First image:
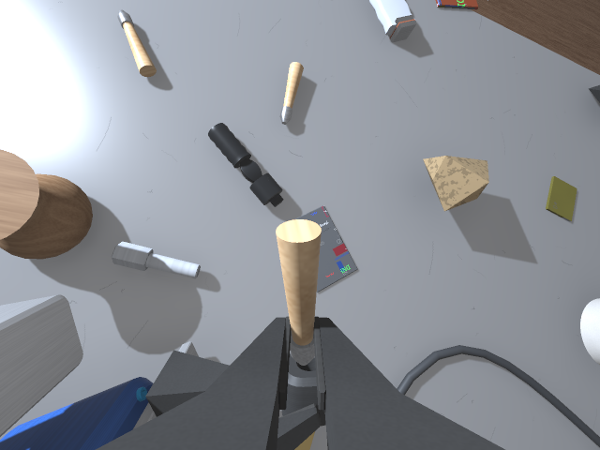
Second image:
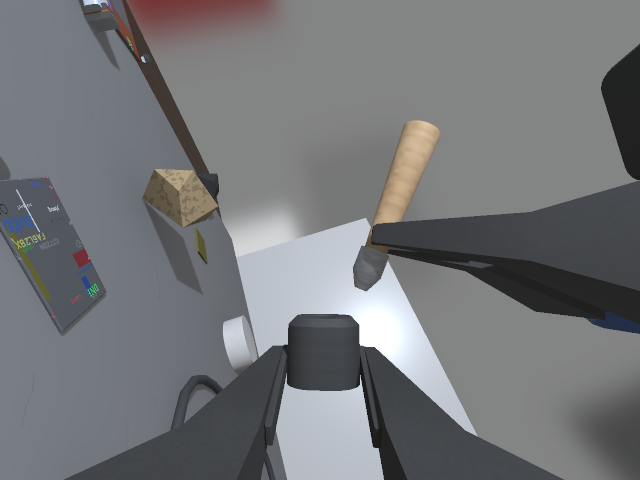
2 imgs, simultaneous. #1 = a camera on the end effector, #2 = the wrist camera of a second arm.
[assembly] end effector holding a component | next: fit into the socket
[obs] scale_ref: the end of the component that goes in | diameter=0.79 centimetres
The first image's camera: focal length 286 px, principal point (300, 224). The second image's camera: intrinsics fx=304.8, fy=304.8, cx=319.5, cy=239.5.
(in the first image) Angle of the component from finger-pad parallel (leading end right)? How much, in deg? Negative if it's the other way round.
2

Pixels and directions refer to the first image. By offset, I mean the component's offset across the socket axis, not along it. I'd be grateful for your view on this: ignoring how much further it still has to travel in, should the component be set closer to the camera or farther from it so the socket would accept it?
farther

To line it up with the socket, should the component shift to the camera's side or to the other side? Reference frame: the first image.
the other side

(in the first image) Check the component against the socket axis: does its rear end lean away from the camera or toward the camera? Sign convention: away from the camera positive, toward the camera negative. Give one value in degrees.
-22

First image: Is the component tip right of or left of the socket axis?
left

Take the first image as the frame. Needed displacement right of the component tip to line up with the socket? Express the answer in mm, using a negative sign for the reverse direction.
1.9

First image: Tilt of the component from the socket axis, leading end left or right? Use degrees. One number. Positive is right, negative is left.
1
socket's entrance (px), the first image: (309, 362)
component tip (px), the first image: (303, 360)
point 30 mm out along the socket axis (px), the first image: (310, 278)
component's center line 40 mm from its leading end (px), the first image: (299, 253)
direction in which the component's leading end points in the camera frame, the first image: [0.03, 0.87, 0.49]
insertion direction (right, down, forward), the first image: [0.00, 0.99, 0.13]
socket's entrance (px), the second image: (323, 316)
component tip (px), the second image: (360, 289)
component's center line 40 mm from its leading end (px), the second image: (413, 152)
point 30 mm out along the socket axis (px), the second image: (324, 208)
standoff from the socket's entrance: 7.3 mm
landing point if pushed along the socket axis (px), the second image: (360, 317)
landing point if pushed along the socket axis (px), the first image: (303, 382)

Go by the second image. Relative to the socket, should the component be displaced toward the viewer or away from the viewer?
Away from the viewer

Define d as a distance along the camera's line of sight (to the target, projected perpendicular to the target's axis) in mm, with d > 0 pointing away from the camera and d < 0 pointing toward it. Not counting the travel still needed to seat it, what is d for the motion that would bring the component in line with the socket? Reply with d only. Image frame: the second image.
2.5

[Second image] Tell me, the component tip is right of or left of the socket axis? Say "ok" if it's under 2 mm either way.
right

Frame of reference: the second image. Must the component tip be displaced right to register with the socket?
no
